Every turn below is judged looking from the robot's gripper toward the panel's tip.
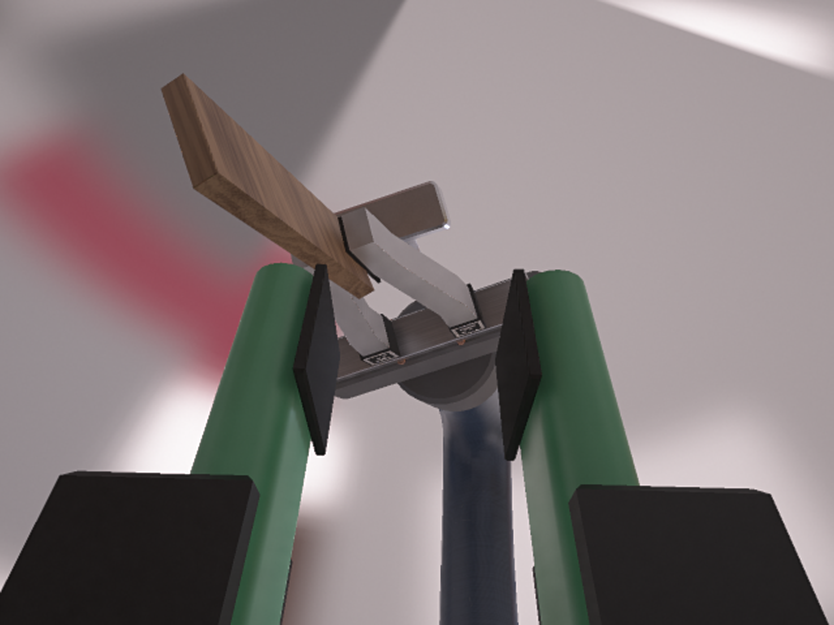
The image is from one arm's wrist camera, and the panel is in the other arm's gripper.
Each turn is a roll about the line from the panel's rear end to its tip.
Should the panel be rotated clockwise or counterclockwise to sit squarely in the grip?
counterclockwise

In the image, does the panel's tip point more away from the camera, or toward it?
toward

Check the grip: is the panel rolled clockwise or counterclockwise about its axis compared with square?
clockwise
